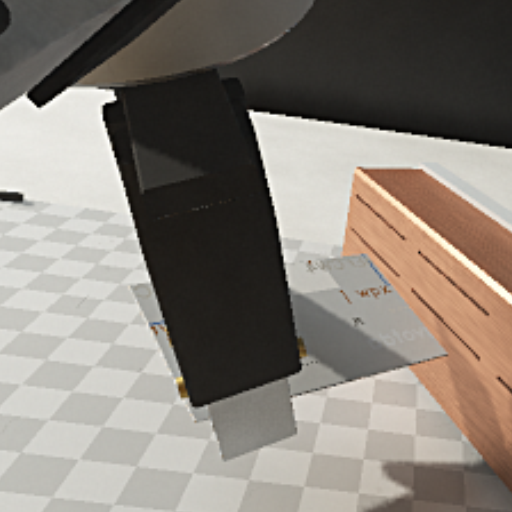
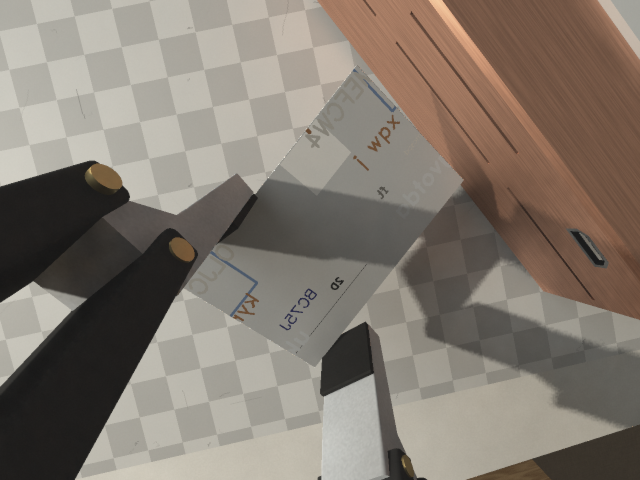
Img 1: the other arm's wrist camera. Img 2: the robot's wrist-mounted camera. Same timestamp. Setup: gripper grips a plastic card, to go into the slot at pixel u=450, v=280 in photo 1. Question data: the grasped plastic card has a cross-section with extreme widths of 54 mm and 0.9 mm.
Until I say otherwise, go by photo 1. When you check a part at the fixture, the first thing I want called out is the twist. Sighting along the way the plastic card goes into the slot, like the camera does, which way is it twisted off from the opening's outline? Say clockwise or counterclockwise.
clockwise
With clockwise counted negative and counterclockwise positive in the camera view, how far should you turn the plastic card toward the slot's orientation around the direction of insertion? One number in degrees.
+16°
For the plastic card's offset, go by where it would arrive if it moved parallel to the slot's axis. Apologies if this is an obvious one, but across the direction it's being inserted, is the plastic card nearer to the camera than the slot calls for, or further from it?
further
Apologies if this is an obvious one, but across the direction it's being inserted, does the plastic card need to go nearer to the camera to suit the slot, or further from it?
nearer
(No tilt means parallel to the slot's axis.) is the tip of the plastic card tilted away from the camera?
yes
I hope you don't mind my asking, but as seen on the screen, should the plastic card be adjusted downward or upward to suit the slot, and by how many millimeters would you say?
Upward, 6.2 mm
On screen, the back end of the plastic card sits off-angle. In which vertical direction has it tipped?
Down
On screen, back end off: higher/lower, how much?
Lower, 5°
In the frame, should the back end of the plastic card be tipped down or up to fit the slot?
up
